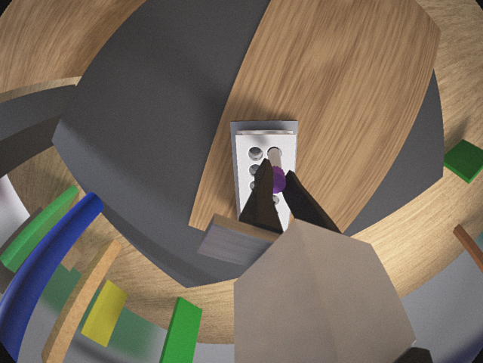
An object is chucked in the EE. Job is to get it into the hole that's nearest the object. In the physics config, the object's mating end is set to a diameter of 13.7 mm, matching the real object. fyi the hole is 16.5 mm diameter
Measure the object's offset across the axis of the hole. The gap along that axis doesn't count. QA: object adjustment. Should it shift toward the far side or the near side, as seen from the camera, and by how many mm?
Far side, 3.0 mm
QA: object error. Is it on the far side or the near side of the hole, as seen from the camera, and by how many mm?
Near side, 3.0 mm
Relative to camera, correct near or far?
Far
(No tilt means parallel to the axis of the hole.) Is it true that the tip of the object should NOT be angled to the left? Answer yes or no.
no
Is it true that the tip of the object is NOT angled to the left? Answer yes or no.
yes
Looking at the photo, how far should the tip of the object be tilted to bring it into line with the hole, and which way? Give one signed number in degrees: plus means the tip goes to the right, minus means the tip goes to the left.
-4°
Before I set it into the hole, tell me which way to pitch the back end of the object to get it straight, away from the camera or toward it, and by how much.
Away from the camera by 5°
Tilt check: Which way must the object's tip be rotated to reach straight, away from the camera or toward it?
The tip must be rotated 5° toward the camera.
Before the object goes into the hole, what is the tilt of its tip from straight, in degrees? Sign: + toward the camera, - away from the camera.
-5°
